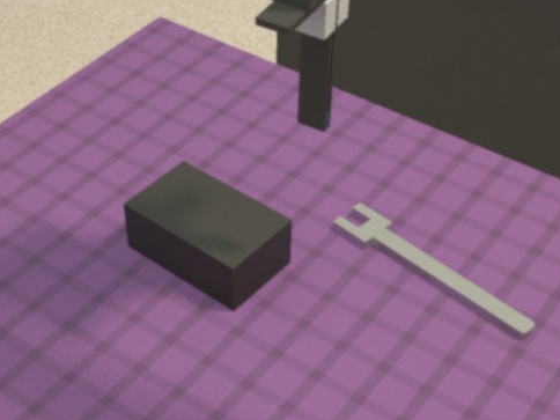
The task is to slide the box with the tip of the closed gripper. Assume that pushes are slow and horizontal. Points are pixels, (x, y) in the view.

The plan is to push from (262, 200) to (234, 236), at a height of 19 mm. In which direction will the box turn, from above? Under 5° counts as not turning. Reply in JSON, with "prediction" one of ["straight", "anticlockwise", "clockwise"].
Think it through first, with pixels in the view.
In the view, it goes mostly down.
The center of mass is at (207, 233).
The push's line passes right of the center of mass.
Pushing down, right of the center of mass, turns it clockwise.
Answer: {"prediction": "clockwise"}
